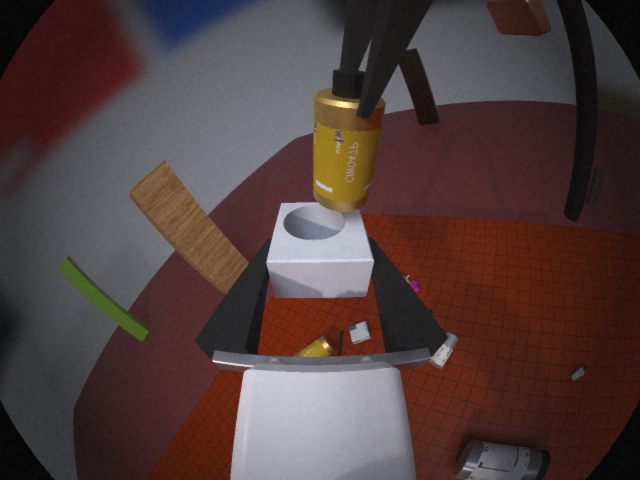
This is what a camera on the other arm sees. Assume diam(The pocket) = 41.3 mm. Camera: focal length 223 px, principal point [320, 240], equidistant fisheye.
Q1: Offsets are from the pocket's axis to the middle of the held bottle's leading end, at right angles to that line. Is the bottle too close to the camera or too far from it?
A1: Too far

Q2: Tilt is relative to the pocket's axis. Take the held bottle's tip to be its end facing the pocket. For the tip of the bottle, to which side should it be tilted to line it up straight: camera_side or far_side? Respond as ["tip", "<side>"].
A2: ["tip", "camera_side"]

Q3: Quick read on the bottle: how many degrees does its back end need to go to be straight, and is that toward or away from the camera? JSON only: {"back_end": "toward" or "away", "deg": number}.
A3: {"back_end": "away", "deg": 12}

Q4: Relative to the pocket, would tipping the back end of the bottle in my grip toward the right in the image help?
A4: No

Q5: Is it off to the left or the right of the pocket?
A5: right
